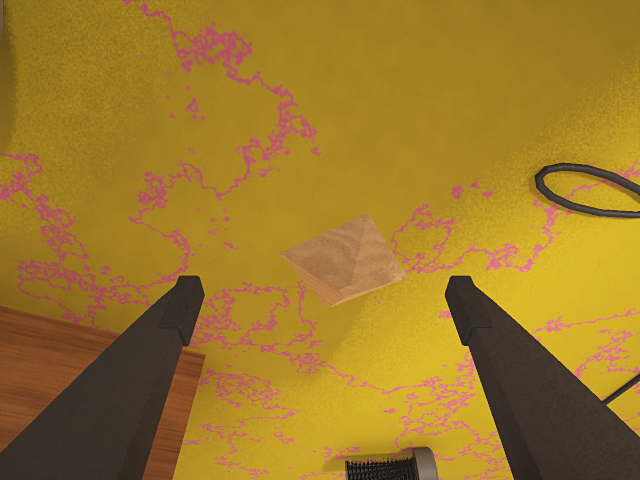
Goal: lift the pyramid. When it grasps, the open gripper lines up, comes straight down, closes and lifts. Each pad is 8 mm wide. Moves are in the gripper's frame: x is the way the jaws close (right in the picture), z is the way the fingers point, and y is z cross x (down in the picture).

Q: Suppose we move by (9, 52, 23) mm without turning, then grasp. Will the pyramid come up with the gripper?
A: No
